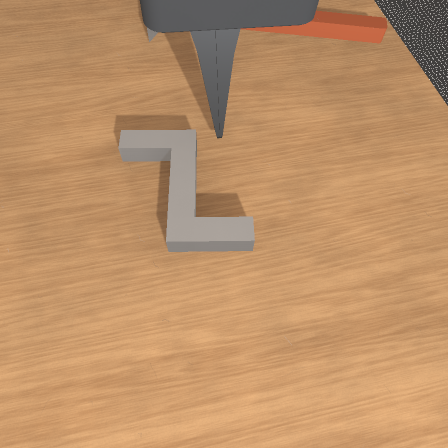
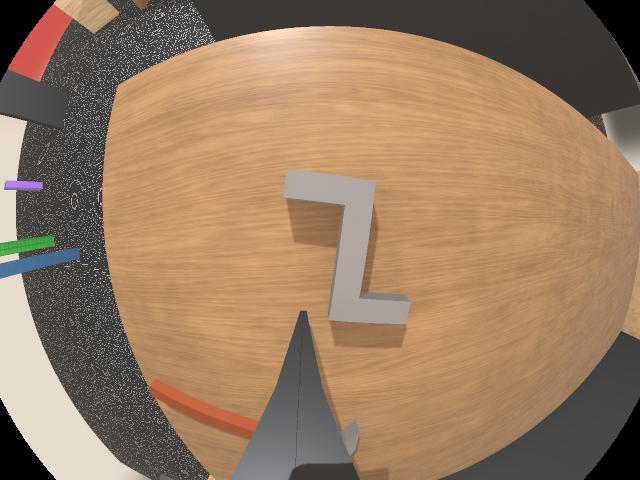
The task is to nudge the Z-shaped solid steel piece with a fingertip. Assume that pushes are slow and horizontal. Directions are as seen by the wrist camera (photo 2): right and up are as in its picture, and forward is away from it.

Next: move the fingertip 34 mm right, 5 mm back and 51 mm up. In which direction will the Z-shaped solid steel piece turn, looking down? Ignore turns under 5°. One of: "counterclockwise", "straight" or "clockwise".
counterclockwise

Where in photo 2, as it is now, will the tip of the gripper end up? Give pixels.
(353, 244)

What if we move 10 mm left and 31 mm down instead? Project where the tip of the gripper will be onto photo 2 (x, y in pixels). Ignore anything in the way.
(291, 351)

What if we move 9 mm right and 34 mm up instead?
(316, 268)

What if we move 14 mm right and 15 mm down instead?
(322, 334)
